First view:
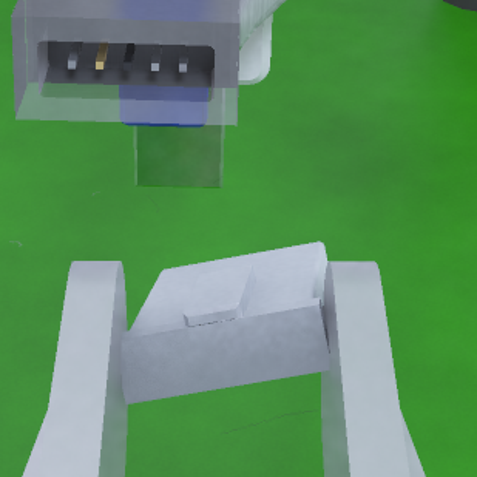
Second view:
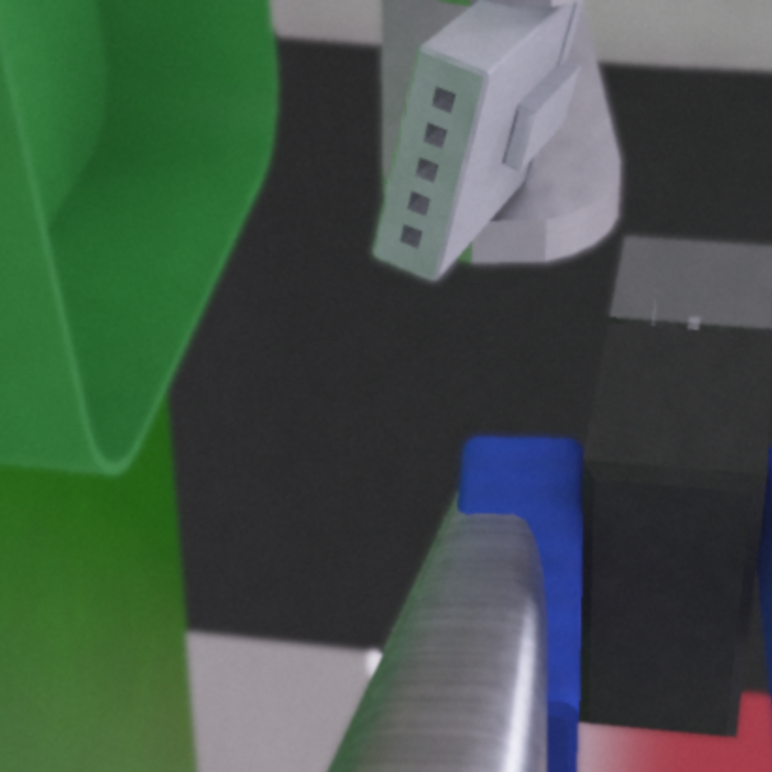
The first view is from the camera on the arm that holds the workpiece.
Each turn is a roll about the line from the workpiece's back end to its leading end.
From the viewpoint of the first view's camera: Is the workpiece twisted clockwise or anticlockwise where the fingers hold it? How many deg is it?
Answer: anticlockwise, 12°

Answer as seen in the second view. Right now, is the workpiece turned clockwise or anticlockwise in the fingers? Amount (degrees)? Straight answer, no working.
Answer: clockwise, 12°

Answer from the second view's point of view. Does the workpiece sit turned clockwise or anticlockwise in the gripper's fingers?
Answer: clockwise
